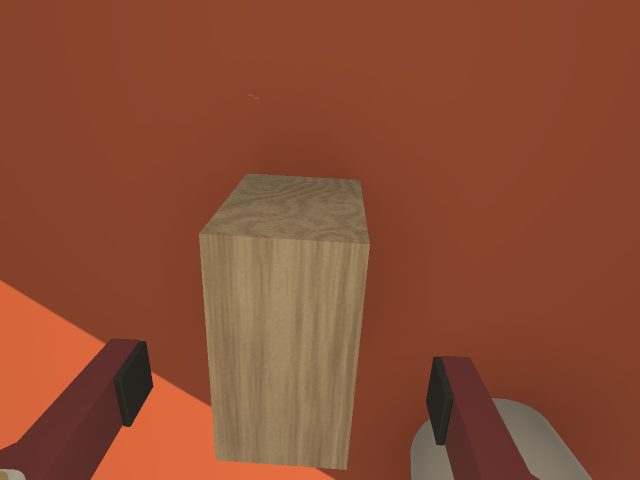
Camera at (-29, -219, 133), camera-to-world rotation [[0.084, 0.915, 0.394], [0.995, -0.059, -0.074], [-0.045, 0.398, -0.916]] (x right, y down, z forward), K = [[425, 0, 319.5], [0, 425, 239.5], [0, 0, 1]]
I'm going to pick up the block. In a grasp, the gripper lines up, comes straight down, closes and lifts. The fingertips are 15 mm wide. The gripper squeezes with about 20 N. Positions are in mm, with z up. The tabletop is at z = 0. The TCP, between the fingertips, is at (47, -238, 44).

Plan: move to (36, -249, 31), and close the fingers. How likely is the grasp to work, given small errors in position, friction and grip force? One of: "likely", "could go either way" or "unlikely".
likely
